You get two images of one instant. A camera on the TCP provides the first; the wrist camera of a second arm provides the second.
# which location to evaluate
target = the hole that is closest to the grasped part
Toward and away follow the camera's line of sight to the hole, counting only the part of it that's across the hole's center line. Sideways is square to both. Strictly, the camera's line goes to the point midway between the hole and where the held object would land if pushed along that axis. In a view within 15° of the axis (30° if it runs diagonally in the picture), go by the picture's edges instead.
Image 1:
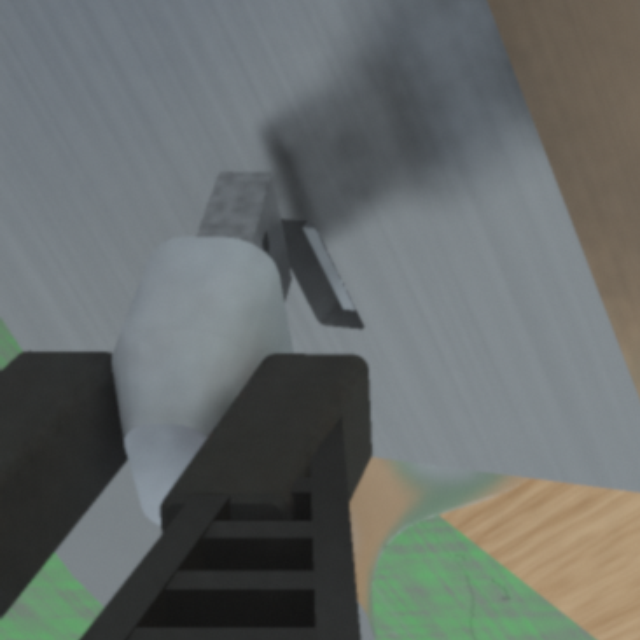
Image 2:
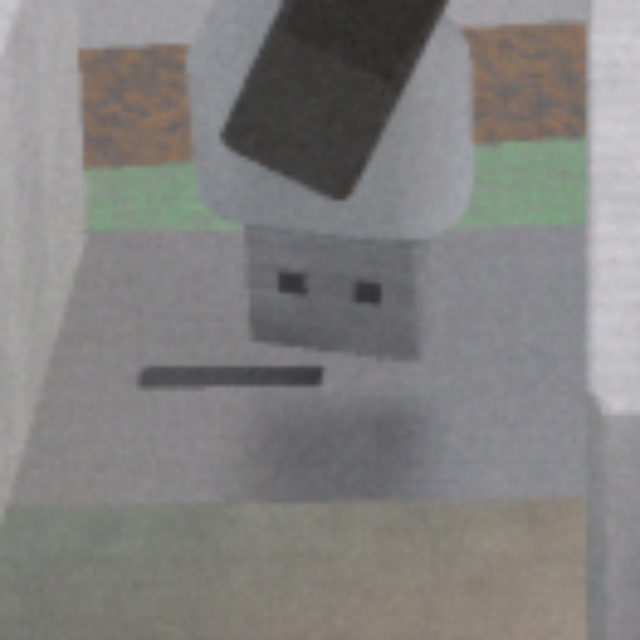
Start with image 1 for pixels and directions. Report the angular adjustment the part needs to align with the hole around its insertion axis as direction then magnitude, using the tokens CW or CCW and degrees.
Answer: CCW 15
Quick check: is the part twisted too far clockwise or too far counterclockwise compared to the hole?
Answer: clockwise
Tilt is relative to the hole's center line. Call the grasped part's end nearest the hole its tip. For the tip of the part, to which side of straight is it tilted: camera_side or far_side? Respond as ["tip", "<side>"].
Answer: ["tip", "far_side"]
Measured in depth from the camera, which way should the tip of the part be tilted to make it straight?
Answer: Toward the camera
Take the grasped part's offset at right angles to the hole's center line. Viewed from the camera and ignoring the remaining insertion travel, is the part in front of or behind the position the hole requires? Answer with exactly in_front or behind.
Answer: in_front
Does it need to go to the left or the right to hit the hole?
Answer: right
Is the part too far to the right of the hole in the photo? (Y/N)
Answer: N
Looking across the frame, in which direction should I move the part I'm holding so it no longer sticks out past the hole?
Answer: To the right.
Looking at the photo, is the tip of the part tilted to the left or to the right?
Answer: To the left.
